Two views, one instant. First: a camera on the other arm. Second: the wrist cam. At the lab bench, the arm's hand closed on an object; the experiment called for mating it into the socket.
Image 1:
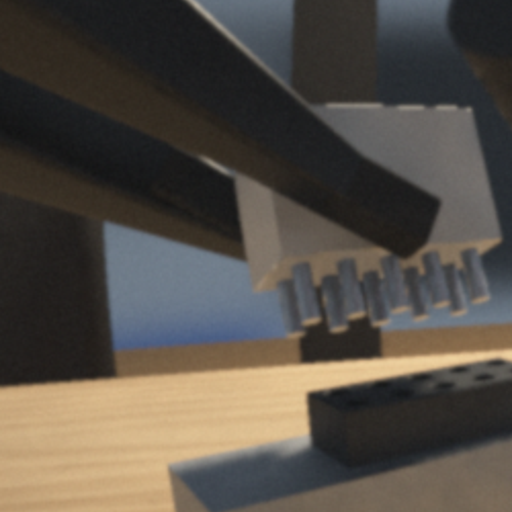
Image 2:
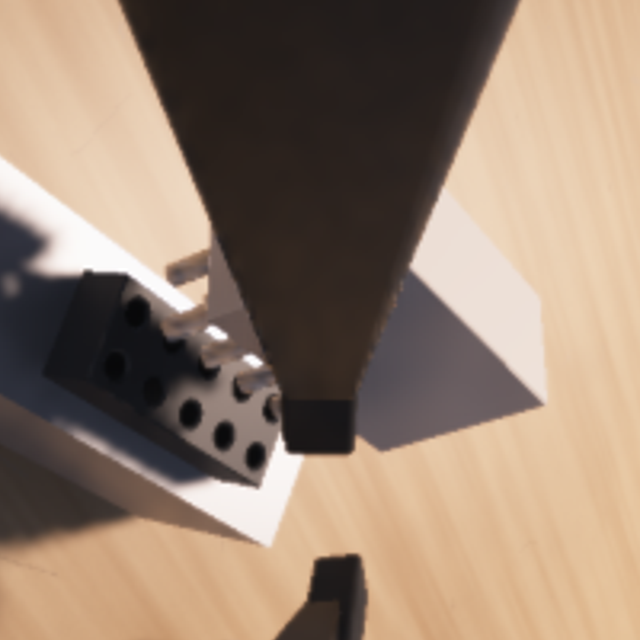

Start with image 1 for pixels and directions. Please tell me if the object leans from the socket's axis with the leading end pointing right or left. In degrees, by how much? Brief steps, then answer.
Leading end at (390, 316)
30 mm back along its center line: (357, 154)
If it were straight, that would be at (386, 137)
The difference has a component of 31.6 px left
At about 5.77 px/mm, that's 31.6 / 5.77 = 5.5 mm
Its tail end leans asin(5.5 / 30) = 11° that way, so its leading end points right
Final answer: right, 11 degrees
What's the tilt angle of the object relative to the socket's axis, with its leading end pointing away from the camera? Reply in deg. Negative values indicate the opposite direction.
-21
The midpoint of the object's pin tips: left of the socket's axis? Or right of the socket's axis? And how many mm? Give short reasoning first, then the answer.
Leading end at (390, 316), socket at (430, 380)
Gap along the axis ≈ 11.2 mm
Pushed straight in, it lands at (394, 381)
Its miss has a component of 36.4 px left
Scale that way ≈ 5.77 px/mm
Offset = 36.4 / 5.77 = 6.3 mm
Final answer: left, 6.3 mm
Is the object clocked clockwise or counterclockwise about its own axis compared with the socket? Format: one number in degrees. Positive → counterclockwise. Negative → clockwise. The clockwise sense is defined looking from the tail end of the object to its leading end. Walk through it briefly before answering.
Across its leading end, its midline runs from (295, 329) to (476, 305)
Matched to the socket, that would run from (295, 329) to (476, 305)
So it's rolled about 0°
Final answer: 0
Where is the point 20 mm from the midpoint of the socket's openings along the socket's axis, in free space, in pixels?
(425, 263)
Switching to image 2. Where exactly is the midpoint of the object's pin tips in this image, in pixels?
(244, 357)
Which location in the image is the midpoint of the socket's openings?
(200, 389)
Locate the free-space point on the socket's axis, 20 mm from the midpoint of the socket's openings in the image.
(305, 403)
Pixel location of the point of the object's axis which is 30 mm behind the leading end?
(437, 290)
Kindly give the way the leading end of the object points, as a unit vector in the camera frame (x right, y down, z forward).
[-0.84, 0.20, 0.50]
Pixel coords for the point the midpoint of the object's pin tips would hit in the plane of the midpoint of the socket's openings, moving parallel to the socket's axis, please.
(186, 351)
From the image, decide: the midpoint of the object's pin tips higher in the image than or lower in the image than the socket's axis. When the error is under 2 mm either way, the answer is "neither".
higher
